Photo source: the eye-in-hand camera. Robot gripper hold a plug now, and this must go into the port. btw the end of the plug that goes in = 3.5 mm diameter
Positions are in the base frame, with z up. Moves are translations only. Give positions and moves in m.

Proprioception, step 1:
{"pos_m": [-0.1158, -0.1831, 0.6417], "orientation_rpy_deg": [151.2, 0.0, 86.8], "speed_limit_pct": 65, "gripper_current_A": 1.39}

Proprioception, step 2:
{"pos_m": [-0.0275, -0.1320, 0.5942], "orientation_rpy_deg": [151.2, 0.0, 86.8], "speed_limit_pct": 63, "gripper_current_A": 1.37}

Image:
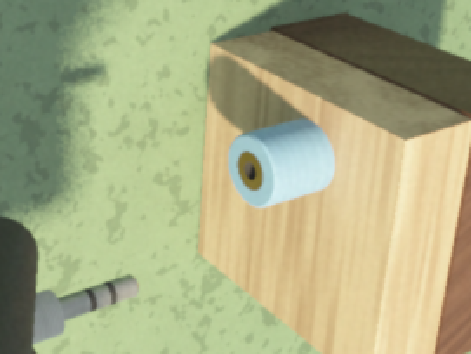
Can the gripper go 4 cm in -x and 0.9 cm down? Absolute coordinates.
[-0.0675, -0.1320, 0.5852]
